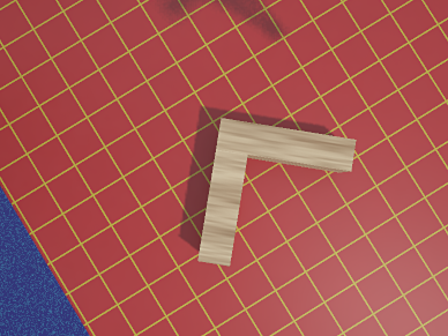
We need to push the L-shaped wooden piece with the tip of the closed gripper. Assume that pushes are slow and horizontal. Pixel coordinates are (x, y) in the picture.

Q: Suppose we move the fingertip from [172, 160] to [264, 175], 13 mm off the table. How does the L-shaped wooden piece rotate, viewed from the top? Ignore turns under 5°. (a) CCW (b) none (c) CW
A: b
